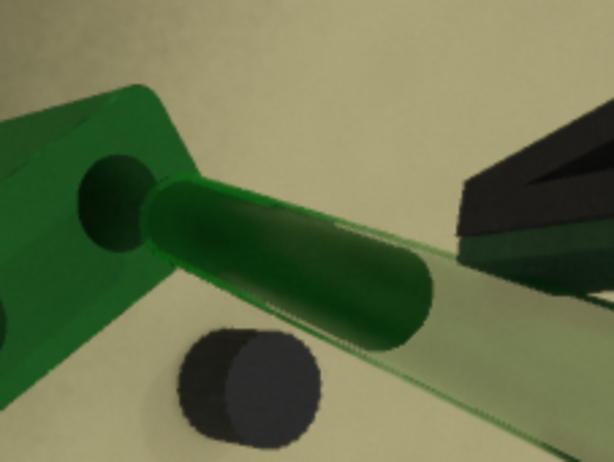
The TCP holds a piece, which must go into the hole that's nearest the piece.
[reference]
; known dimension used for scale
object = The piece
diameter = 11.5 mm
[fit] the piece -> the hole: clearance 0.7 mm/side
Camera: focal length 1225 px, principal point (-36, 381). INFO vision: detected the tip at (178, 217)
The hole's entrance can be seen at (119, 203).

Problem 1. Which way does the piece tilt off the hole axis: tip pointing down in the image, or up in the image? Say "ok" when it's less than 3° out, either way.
Up
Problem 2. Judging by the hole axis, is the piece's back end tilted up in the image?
No
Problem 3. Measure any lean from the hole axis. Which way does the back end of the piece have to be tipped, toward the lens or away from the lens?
Away from the lens
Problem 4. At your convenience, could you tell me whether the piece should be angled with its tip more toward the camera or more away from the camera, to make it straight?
Toward
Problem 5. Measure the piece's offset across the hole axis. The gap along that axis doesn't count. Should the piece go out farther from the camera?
No
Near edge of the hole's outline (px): (77, 207)
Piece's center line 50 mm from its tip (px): (399, 305)
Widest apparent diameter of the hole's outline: 98 px
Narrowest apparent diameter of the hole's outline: 84 px
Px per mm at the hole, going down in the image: 7.6
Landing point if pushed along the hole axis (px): (136, 220)
